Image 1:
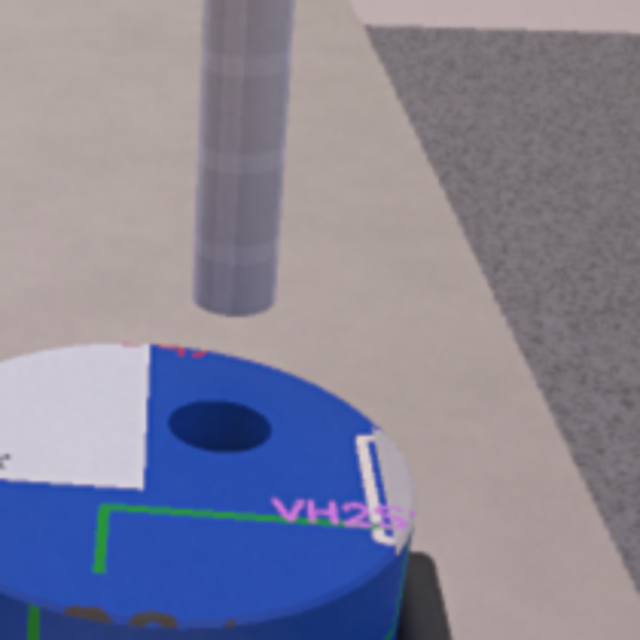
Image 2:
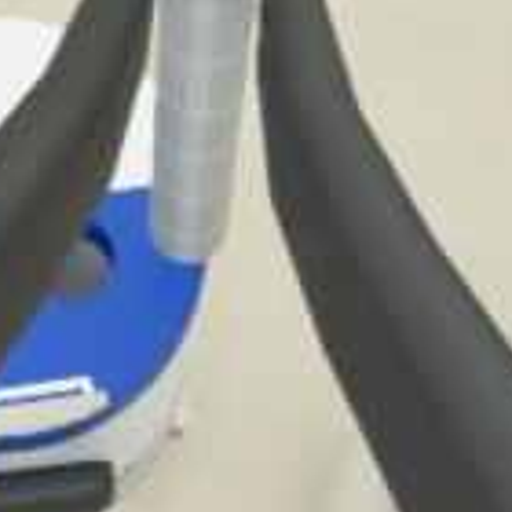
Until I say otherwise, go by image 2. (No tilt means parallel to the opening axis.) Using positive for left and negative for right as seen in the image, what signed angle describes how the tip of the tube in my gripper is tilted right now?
-2°
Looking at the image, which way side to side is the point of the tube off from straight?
Right
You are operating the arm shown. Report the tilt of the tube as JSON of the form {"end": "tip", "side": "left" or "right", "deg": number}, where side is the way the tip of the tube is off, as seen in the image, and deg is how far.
{"end": "tip", "side": "right", "deg": 2}
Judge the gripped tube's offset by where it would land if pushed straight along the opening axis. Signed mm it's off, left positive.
-10.9 mm
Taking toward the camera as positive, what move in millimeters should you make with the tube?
2.2 mm
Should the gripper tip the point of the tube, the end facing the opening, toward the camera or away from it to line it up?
Away from it
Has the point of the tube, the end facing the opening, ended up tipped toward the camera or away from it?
Toward the camera
